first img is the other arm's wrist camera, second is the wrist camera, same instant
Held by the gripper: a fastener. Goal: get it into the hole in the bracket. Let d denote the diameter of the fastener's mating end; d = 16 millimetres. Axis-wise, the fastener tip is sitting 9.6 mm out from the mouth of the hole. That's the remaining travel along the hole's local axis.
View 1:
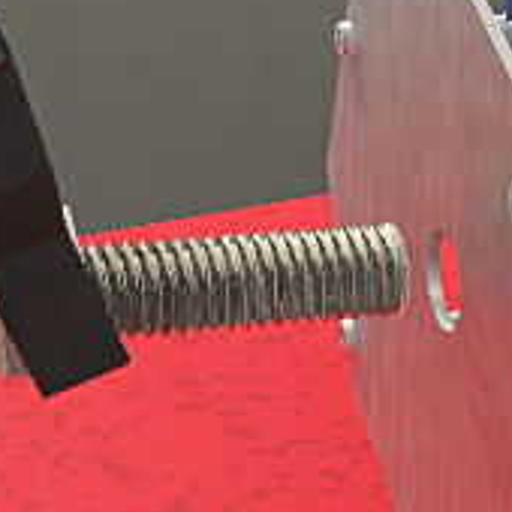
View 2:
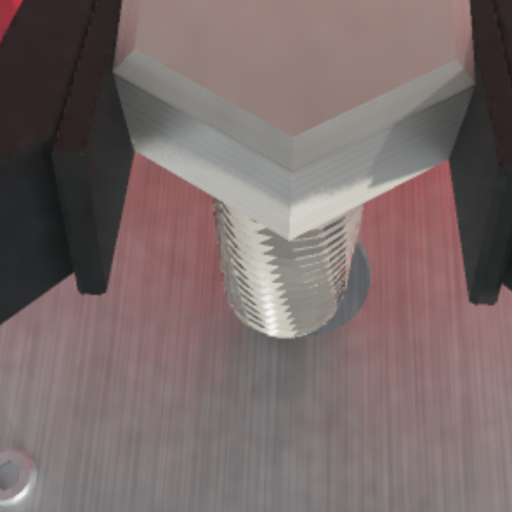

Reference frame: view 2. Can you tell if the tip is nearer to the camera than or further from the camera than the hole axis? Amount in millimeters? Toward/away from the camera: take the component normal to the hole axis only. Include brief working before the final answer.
View 2: tip at [285, 279], hole at [307, 273]
View 1: tip at [395, 269], hole at [443, 280]
Let g be the gap along the axis, d the offset away from view 2's camera, and s the offset to the right in view 2
s ≈ -2.9 mm
In view 2 it looks -1.0 mm out along the axis: 0.34 g + 0.94 d + 0.03 s = -1.0
In view 1 it looks 7.7 mm out along the axis: 0.95 g + 0.13 d + 0.28 s = 7.7
Solving: g = 9.6 mm, d = -4.4 mm
So: 4.4 mm nearer
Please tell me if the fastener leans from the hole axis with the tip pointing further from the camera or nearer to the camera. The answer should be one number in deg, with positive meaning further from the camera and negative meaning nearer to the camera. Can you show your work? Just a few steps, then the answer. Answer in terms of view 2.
If it were straight, the fastener would be seen about 19° from end-on
It's seen about 19° from end-on
Its tail end leans 19 - 19 = 0°
So: 0
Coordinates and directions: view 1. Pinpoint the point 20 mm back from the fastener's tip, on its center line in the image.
[277, 278]
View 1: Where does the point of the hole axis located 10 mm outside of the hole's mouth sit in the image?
[387, 286]
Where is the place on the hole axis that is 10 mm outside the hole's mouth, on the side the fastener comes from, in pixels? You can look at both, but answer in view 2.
[310, 246]
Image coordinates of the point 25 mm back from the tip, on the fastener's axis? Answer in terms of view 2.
[288, 201]
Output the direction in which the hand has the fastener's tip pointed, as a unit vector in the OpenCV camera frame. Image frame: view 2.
[-0.03, 0.50, 0.86]
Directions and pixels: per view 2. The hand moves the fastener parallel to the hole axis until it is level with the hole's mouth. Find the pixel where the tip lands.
[284, 302]
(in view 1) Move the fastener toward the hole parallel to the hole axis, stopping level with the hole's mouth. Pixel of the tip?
[449, 264]
